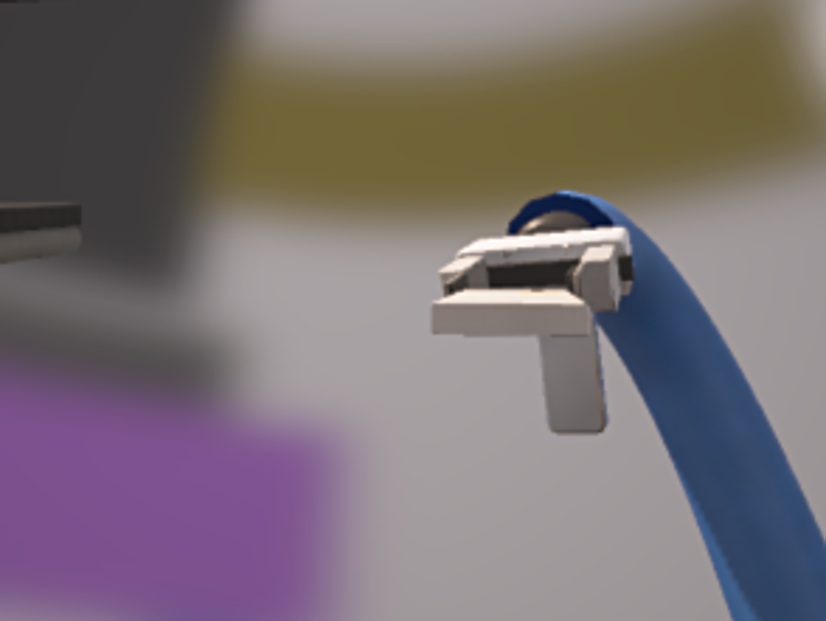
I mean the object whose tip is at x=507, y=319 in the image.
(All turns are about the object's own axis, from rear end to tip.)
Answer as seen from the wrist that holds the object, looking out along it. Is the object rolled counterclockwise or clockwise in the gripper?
counterclockwise
